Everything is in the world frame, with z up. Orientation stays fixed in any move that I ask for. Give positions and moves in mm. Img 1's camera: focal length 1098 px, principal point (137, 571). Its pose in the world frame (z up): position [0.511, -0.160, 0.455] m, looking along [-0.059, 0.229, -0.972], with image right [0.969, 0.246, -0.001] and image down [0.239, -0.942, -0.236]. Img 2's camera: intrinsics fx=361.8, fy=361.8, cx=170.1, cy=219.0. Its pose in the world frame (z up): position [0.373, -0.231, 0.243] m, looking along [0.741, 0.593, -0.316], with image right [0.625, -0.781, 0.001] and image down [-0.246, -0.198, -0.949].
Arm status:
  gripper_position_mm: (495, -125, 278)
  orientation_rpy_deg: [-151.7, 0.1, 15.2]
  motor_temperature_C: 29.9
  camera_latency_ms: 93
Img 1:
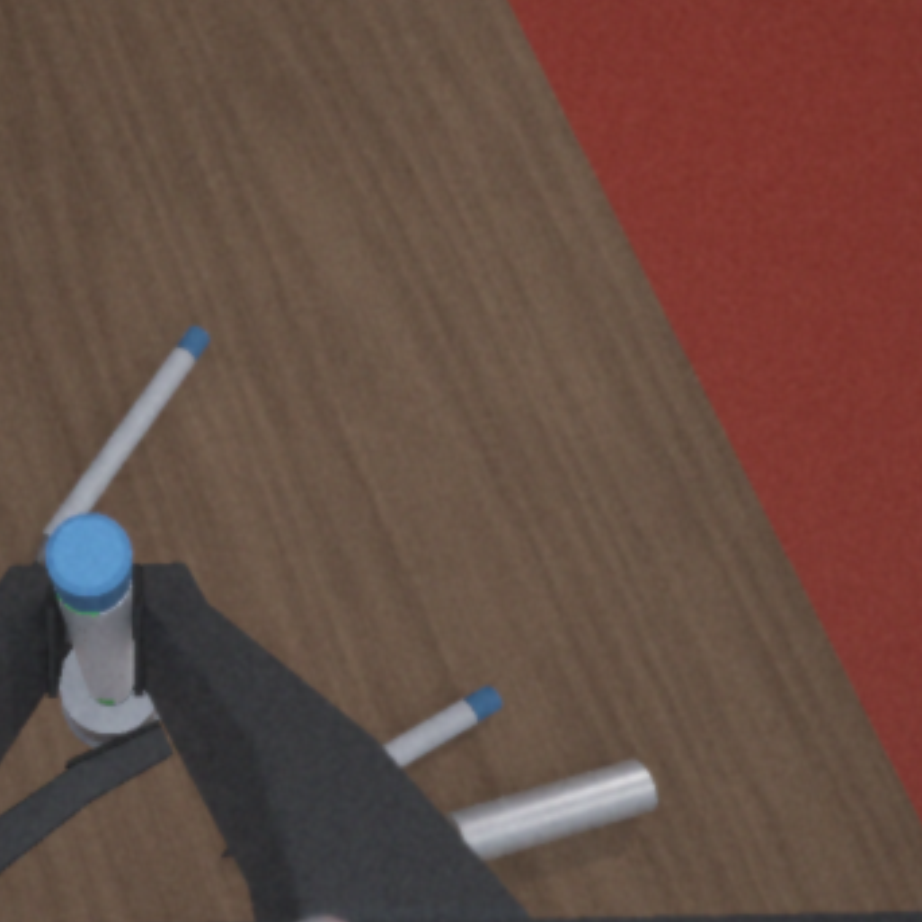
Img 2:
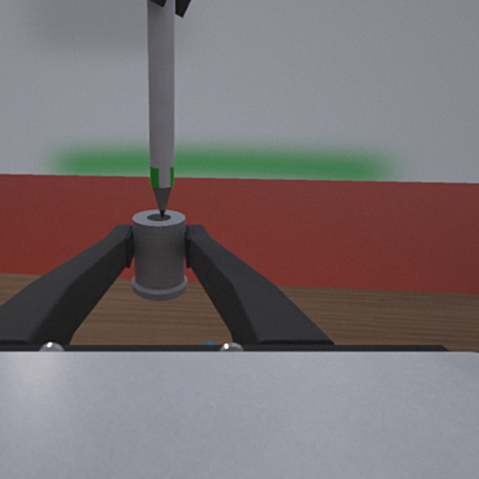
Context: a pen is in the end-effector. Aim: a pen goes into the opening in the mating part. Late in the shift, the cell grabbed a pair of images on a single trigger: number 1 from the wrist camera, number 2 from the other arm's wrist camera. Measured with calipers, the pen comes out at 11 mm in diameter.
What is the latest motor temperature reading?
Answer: 29.9 C
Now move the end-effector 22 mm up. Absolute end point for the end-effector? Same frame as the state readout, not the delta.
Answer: (495, -125, 300)
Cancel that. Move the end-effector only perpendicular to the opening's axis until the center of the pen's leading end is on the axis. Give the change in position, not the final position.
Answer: (-1, 2, 0)
